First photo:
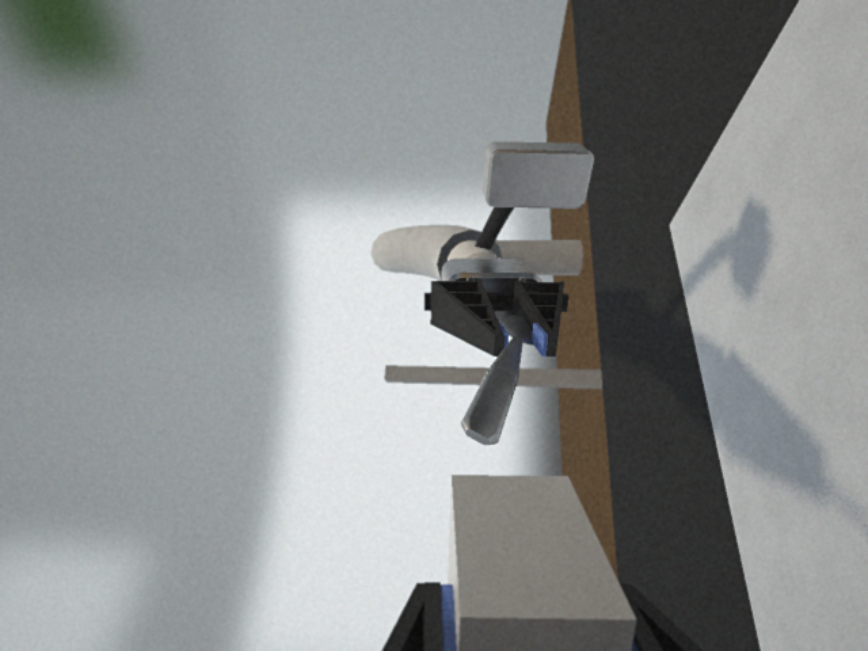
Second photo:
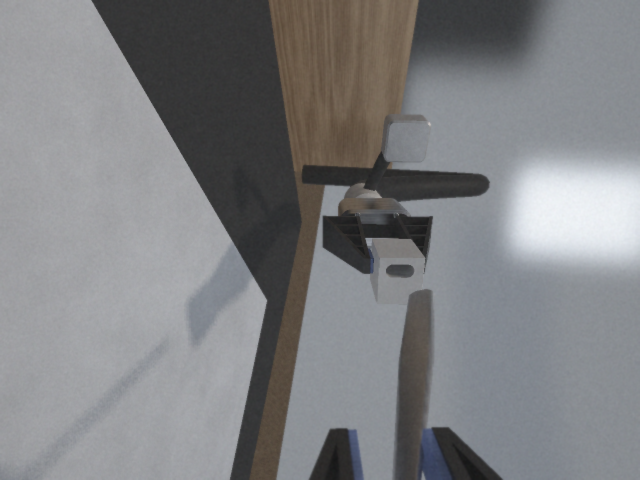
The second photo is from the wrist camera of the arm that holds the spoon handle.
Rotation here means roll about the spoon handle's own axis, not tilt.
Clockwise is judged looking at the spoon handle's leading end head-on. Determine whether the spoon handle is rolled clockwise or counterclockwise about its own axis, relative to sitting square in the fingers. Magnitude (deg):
23° clockwise
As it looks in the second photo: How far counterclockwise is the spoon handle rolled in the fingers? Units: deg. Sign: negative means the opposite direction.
23
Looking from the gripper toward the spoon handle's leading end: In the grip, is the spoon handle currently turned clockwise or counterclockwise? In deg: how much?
23° counterclockwise
